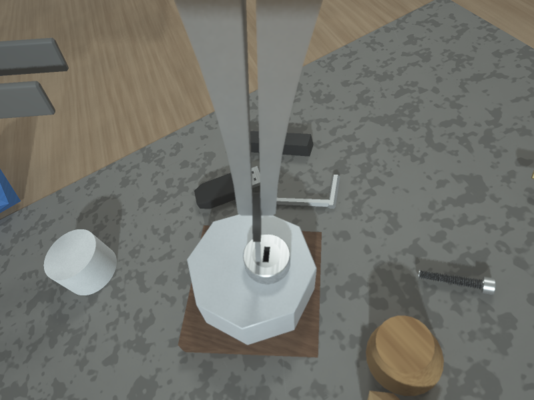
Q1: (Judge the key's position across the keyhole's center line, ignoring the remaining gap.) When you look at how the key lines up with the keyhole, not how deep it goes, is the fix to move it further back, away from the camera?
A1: Yes
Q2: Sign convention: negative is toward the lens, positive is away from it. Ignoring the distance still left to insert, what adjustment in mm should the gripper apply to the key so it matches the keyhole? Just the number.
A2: 2.4
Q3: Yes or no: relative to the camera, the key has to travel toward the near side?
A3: No
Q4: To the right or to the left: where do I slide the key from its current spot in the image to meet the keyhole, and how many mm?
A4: To the right, 4.0 mm
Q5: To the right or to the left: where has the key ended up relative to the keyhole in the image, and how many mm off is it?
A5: To the left, 4.0 mm
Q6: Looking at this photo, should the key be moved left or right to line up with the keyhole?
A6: It should be moved right.
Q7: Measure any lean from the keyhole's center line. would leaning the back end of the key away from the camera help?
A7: no
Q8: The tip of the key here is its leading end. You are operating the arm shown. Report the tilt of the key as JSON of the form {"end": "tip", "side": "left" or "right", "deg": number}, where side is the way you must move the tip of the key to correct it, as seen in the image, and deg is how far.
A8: {"end": "tip", "side": "right", "deg": 4.0}
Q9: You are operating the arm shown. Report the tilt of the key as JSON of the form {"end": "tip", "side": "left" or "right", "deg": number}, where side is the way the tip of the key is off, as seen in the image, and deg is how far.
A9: {"end": "tip", "side": "left", "deg": 4.0}
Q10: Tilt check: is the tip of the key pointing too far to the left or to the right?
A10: left
